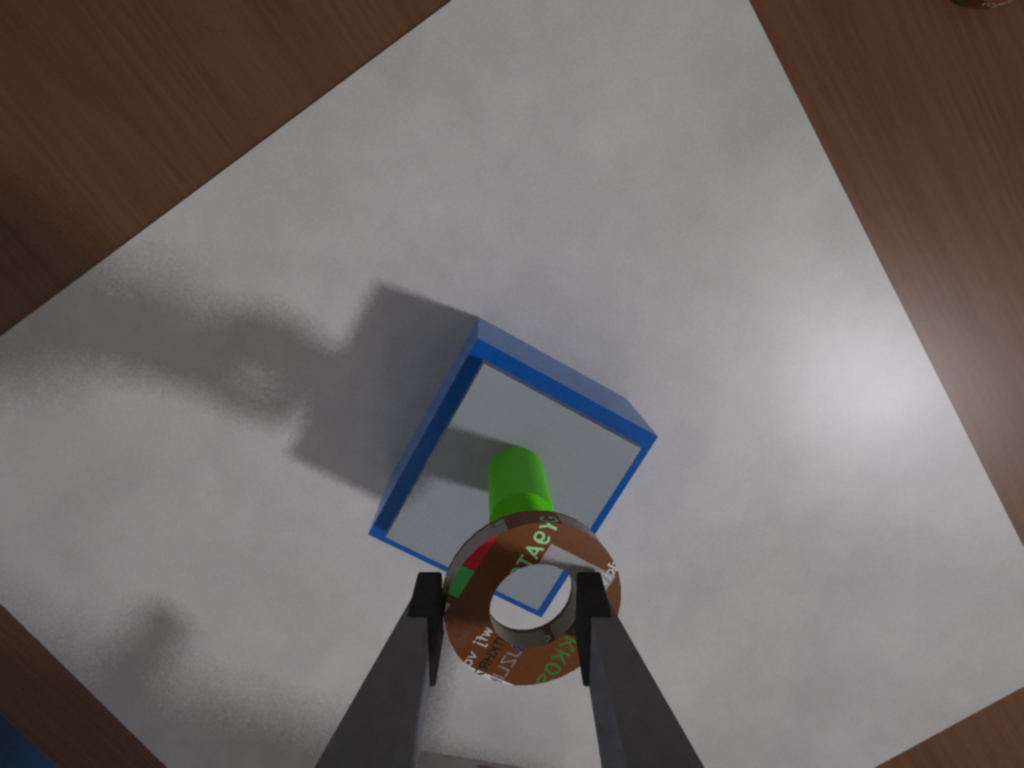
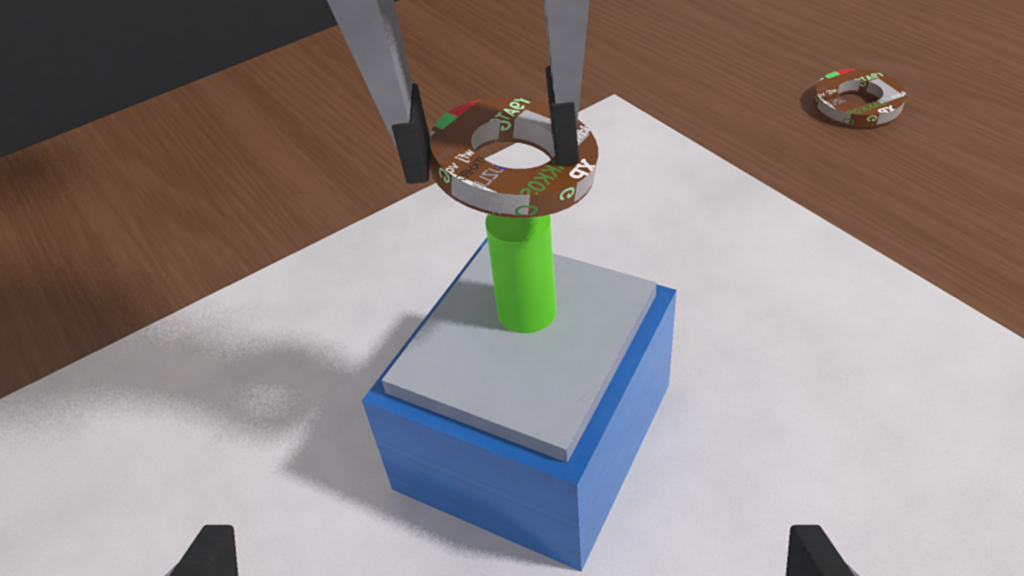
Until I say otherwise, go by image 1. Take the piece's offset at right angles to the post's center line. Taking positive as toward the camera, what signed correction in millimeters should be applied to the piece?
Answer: +5.9 mm

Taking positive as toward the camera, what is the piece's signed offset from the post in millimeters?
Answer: -5.9 mm

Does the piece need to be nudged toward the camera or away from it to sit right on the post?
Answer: Toward it

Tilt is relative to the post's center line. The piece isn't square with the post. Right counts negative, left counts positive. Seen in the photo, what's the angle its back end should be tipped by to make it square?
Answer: 9.4°

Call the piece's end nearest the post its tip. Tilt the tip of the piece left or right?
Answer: Right

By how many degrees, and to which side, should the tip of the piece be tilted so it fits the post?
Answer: 9.4° to the right
